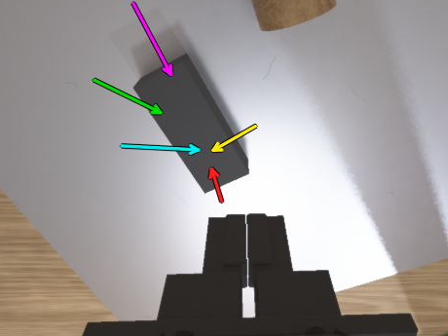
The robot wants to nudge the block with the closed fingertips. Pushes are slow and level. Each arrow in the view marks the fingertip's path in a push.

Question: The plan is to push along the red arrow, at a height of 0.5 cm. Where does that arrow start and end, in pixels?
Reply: From [221, 201] to [211, 169]

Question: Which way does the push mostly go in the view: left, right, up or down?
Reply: up

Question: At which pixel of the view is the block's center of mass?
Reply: [196, 127]

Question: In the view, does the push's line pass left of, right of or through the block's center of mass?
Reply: Through it

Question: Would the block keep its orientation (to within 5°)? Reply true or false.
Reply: true
